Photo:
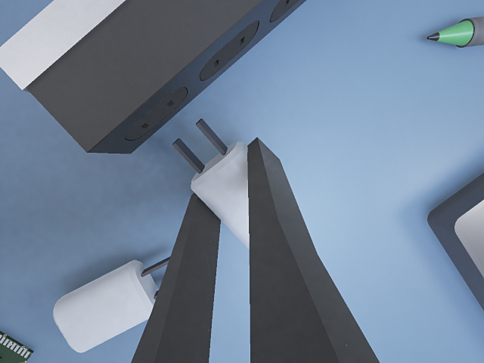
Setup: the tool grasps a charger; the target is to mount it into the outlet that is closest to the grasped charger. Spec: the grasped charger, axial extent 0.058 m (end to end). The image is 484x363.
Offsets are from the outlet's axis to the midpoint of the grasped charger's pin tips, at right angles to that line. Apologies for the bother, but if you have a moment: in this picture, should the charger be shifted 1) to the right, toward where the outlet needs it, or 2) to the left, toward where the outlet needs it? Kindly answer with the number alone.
2
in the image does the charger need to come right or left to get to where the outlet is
left
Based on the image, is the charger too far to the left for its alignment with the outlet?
No
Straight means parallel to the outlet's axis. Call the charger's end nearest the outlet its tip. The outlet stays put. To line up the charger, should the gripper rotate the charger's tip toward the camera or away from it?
Rotate the tip 9° away from the camera.
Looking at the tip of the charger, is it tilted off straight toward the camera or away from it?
Toward
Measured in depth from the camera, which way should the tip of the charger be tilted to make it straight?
Away from the camera
